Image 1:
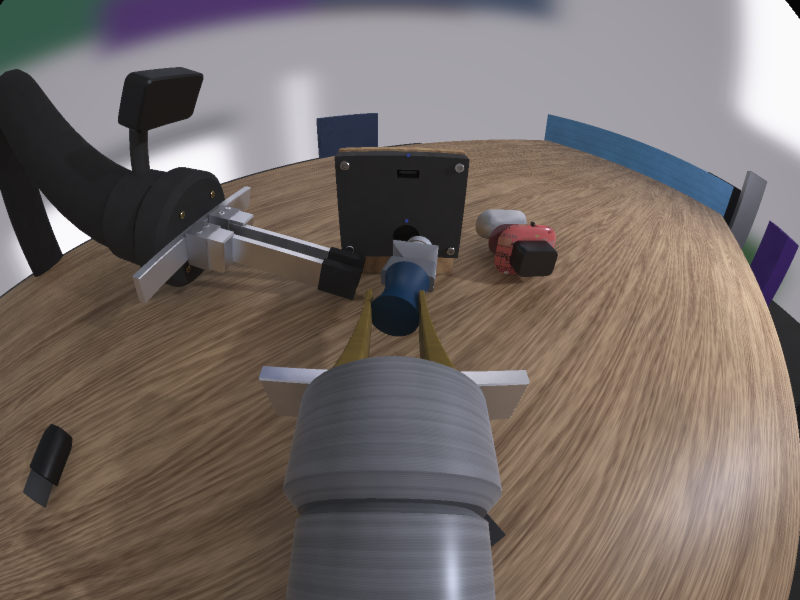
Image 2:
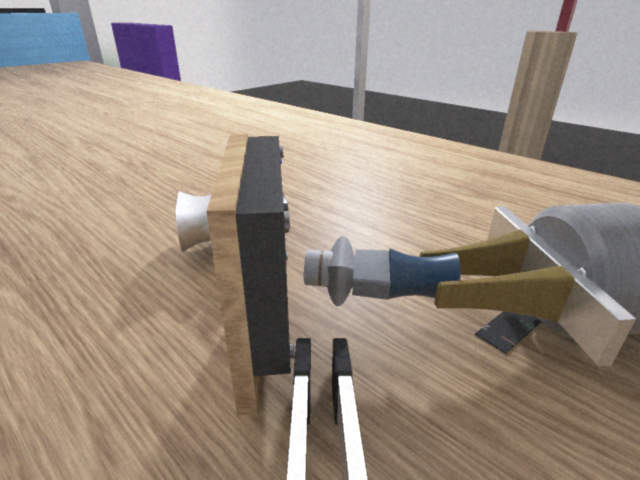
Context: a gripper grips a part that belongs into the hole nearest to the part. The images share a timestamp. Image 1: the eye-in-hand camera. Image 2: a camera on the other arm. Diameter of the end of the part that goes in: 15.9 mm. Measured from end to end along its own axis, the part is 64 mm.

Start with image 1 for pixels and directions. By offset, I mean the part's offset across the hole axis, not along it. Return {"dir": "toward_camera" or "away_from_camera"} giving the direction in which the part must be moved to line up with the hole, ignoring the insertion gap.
{"dir": "toward_camera"}
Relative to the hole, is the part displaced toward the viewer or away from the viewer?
Away from the viewer
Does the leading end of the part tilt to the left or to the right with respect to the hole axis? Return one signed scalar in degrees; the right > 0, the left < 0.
13
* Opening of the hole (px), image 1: (406,237)
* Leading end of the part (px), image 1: (419,247)
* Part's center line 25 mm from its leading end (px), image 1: (411,269)
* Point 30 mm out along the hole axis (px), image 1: (407,262)
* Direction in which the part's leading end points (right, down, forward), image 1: [0.24, -0.62, 0.75]
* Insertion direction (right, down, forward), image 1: [0.01, -0.64, 0.77]
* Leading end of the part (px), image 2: (306,267)
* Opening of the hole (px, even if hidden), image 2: (285,275)
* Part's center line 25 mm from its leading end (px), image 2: (362,271)
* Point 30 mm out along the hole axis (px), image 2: (354,271)
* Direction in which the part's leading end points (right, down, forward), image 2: [-0.99, -0.07, 0.11]
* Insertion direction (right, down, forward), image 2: [-0.99, 0.05, -0.09]
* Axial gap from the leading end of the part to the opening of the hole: 9.4 mm
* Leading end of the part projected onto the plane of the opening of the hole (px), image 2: (285,268)
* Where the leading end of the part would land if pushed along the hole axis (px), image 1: (418,240)
